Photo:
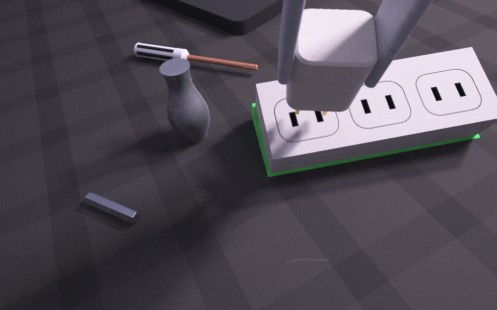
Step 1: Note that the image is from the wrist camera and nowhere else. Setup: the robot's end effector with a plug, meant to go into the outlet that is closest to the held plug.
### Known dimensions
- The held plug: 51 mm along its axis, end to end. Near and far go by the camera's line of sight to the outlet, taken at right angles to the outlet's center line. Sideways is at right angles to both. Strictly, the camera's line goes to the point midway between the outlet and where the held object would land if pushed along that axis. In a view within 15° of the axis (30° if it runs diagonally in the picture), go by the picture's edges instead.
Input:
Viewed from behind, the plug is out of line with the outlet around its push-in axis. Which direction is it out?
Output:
Clockwise
